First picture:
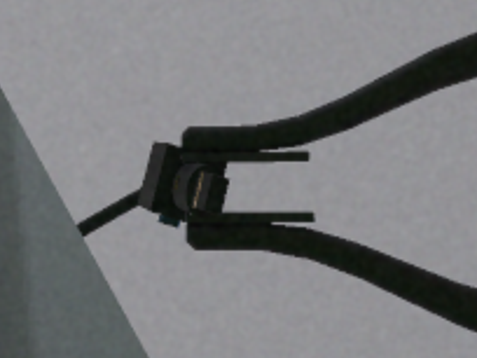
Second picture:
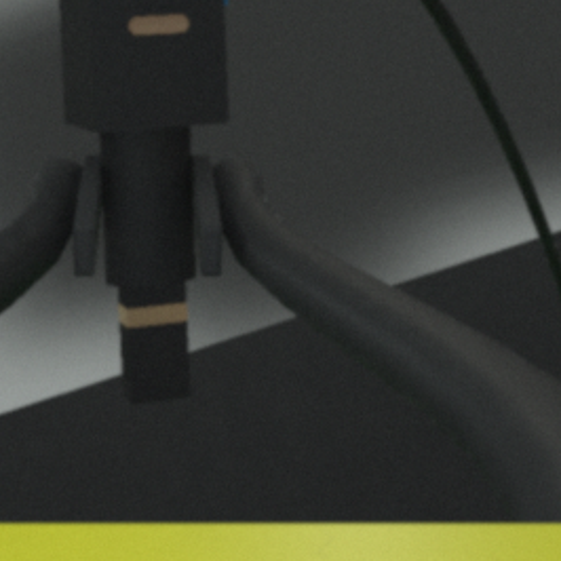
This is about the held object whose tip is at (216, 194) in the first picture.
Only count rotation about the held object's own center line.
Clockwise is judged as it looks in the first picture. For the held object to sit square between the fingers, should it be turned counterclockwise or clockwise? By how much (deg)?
Counterclockwise, 17°
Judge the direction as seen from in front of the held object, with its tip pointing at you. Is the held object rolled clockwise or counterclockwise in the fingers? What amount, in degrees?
Clockwise, 17°
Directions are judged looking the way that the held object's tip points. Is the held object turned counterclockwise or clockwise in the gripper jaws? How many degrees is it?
Counterclockwise, 17°
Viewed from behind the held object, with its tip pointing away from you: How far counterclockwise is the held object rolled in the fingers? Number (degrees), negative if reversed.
17
